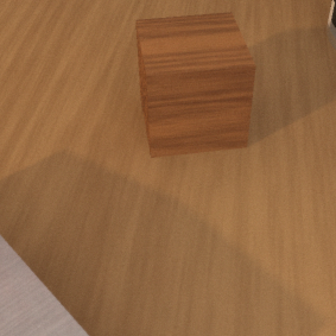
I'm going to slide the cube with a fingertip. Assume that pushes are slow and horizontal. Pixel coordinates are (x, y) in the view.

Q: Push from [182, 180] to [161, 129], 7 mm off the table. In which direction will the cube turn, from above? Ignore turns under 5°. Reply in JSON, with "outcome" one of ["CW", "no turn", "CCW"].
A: {"outcome": "CW"}
